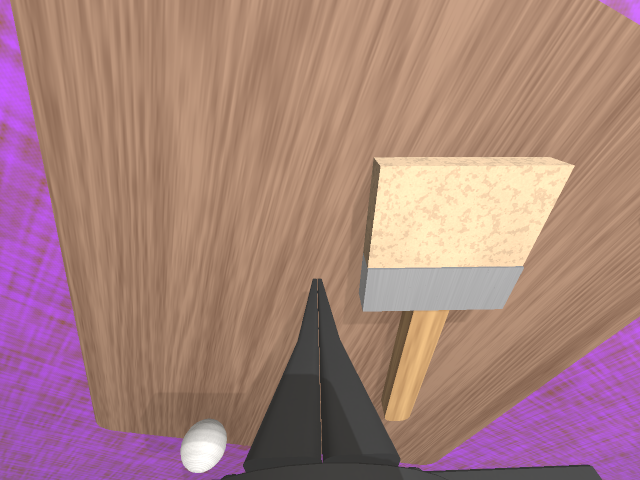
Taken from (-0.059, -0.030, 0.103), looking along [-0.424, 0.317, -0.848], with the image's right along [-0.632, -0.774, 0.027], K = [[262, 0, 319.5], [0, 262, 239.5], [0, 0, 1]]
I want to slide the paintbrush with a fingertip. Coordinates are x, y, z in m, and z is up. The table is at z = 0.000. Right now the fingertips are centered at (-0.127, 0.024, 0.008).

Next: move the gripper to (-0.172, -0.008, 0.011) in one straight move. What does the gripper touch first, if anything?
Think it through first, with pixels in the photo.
Path of the gripper's tip: (317, 290) to (423, 312)
Height above the table: 0.008 m to 0.011 m
After 0.020 m, a finger hits the paintbrush at (363, 311).
Answer: The paintbrush

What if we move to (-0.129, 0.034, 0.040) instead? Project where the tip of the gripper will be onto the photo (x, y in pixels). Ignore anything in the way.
(302, 359)

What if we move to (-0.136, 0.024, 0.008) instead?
(329, 300)

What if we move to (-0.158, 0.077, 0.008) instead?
(281, 363)
